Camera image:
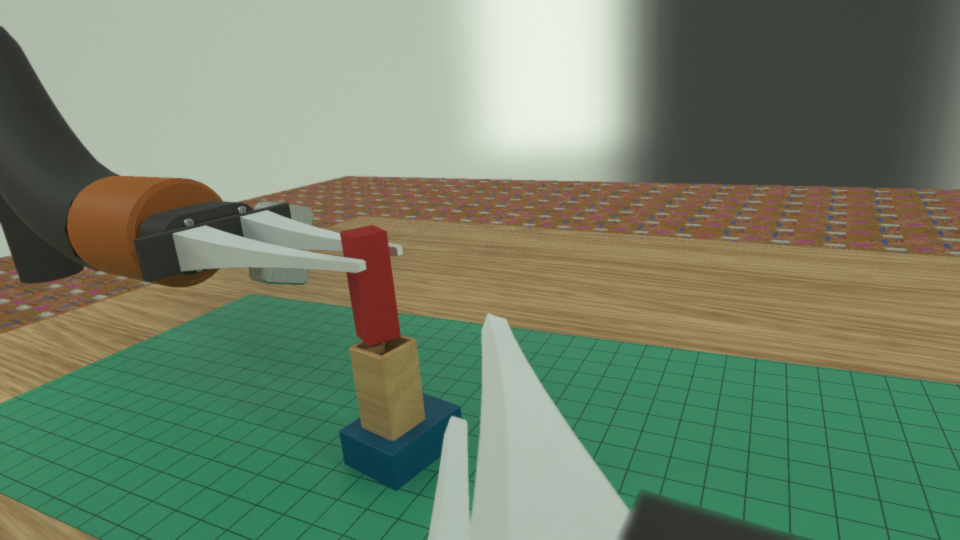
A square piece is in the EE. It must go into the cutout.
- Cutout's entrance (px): (382, 343)
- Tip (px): (378, 336)
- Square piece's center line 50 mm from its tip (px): (364, 240)
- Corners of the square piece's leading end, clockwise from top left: (357, 335), (387, 327), (399, 337), (369, 346)
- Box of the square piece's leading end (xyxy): [357, 327, 399, 346]
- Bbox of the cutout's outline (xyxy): [354, 332, 410, 355]
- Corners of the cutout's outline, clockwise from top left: (354, 346), (383, 332), (410, 340), (381, 355)
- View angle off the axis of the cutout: 66 degrees
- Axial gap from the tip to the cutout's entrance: 0.8 mm
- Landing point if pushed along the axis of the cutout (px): (378, 337)
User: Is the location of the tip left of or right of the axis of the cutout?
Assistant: Left
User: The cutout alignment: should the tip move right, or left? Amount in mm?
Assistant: Right, 1.7 mm
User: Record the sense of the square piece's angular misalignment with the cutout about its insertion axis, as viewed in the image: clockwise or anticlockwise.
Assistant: clockwise
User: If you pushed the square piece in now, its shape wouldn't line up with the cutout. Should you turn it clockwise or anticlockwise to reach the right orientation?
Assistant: Turn it anticlockwise.
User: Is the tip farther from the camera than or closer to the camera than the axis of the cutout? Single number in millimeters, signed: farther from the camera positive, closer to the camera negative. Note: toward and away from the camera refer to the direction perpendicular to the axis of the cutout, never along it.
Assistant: 7.3
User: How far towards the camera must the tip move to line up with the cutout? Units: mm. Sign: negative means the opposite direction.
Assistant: 7.3
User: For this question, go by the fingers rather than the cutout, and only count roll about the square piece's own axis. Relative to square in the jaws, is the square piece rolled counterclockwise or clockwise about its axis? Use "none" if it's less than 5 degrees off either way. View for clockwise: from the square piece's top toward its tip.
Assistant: Clockwise
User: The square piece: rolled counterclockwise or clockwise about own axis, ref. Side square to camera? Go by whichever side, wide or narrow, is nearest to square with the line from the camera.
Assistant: Counterclockwise
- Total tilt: 1 degree
